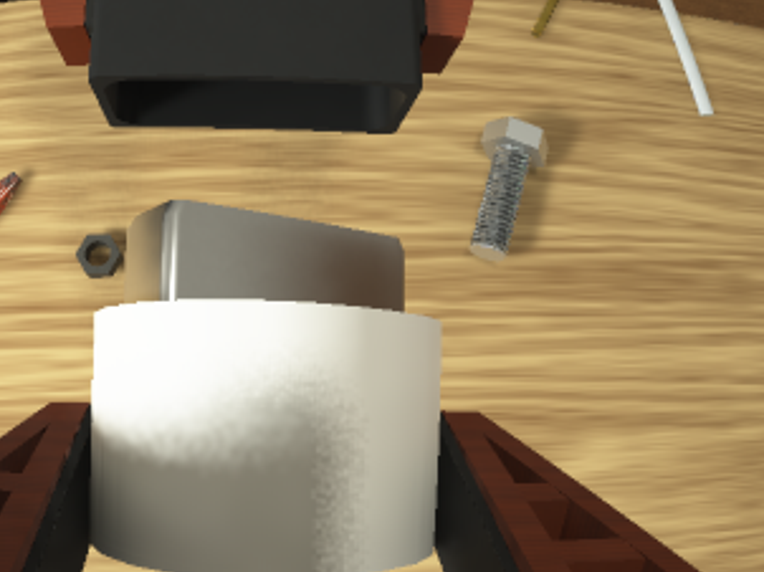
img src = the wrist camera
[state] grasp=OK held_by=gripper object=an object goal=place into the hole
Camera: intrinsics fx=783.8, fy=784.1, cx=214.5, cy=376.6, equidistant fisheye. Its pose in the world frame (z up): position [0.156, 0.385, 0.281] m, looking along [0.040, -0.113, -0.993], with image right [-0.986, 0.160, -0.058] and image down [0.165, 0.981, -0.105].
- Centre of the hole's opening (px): (254, 104)
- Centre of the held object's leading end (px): (272, 227)
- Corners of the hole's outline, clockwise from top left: (99, 80), (411, 88), (386, 131), (118, 125)
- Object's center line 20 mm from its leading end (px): (267, 421)
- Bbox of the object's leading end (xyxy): [130, 198, 403, 250]
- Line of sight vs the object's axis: 78°
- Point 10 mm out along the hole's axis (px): (253, 188)
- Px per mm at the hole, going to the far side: 3.1
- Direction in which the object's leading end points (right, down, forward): [0.03, -1.00, 0.02]
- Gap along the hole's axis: 15 mm
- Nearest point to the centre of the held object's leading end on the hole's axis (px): (252, 236)

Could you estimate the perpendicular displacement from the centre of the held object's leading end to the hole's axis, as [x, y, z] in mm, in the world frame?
[2.0, -0.8, -4.8]

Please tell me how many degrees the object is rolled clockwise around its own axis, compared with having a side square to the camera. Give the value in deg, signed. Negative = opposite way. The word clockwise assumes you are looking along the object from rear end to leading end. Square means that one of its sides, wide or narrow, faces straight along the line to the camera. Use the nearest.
33

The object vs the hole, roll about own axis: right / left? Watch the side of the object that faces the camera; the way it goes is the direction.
Right

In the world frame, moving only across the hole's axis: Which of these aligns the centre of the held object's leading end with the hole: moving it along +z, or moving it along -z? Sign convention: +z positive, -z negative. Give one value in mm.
-5

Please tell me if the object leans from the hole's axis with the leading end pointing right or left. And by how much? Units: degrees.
0°

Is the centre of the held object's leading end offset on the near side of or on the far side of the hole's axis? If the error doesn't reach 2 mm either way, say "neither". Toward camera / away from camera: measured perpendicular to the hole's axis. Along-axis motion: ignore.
Near side

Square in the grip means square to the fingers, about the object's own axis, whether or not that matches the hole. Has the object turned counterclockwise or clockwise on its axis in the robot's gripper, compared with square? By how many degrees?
31° clockwise

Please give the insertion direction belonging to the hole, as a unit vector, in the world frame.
[-0.19, -0.98, 0.08]
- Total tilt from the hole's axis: 0°
